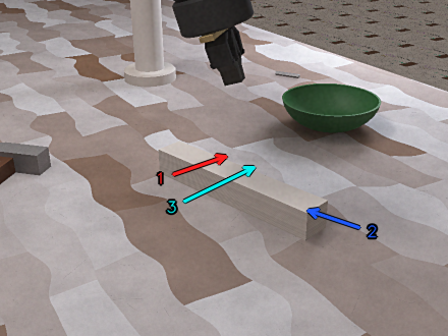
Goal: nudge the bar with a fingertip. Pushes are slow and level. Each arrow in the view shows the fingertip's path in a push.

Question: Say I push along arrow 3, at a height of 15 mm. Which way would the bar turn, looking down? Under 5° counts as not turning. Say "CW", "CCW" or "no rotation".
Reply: CW
